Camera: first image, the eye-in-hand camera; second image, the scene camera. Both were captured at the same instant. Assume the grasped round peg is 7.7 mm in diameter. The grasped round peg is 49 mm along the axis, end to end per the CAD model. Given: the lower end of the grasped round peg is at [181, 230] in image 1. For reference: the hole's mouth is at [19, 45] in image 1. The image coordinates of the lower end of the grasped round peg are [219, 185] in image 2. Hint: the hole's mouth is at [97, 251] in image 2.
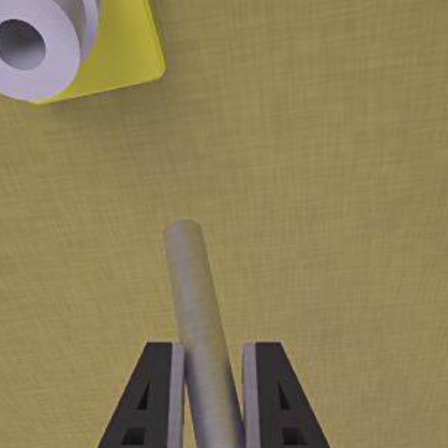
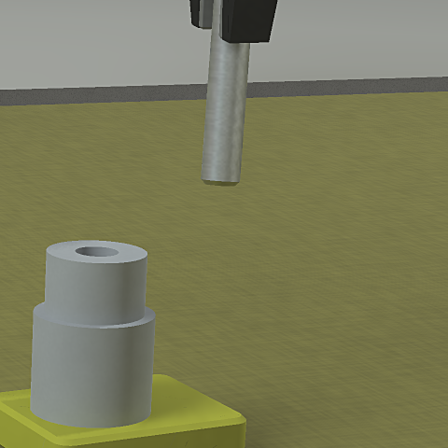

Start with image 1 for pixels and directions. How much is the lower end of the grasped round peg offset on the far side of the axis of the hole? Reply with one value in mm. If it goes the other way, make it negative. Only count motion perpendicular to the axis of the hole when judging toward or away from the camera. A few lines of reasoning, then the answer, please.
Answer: Image 1: tip at [181, 230], hole at [19, 45]
Image 2: tip at [219, 185], hole at [97, 251]
Let g be the gap along the axis, d the offset away from image 1's camera, and s the offset to the right in image 1
s ≈ 30.7 mm
In image 1 it looks 17.8 mm out along the axis: 0.48 g + 0.84 d - 0.25 s = 17.8
In image 2 it looks 14.0 mm out along the axis: 0.97 g + 0.02 d + 0.22 s = 14.0
Solving: g = 6.9 mm, d = 26.4 mm
Final answer: +26.4

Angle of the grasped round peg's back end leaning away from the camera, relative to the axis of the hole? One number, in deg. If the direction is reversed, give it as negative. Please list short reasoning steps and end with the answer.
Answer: Tip at [181, 230]
30 mm back along its center line: [205, 359]
If it were straight, that would be at [183, 354]
The difference has a component of 4.2 px away from the camera
At about 3.84 px/mm, that's 4.2 / 3.84 = 1.1 mm
Its back end leans asin(1.1 / 30) = 2° that way, so its tip points towards the camera
Final answer: +2

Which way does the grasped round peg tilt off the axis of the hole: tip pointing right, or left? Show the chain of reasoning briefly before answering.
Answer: Tip at [181, 230]
30 mm back along its center line: [205, 359]
If it were straight, that would be at [183, 354]
The difference has a component of 24.2 px right
At about 6.02 px/mm, that's 24.2 / 6.02 = 4.0 mm
Its back end leans asin(4.0 / 30) = 8° that way, so its tip points left
Final answer: Left
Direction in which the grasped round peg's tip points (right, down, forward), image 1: [-0.16, -0.82, 0.55]
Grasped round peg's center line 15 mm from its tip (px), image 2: [225, 108]
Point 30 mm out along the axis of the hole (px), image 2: [103, 88]
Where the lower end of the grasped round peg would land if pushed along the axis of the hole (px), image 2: [218, 219]
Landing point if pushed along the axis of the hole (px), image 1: [181, 207]

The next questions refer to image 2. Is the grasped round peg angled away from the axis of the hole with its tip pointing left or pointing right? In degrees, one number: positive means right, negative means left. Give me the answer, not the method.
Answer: -1

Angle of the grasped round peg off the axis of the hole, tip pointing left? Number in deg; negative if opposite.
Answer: +1
